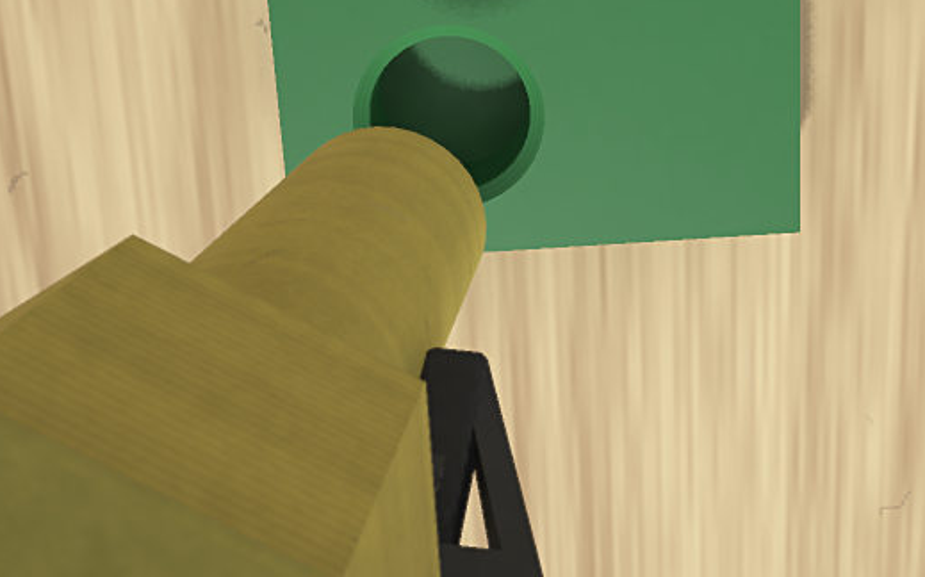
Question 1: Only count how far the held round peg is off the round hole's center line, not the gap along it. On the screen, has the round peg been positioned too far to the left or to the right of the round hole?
It has been positioned too far to the left.
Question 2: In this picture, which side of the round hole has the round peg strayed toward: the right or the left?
It has strayed toward the left.
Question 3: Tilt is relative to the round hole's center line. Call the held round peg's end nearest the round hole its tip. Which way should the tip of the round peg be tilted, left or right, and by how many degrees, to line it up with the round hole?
Left, 6 degrees
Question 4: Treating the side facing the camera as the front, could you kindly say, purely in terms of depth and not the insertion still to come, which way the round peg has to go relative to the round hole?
Toward the front
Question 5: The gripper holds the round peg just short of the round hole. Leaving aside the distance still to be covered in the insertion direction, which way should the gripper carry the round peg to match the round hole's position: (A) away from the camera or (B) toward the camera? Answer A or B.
B
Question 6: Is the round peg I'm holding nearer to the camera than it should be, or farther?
It's farther than it should be.
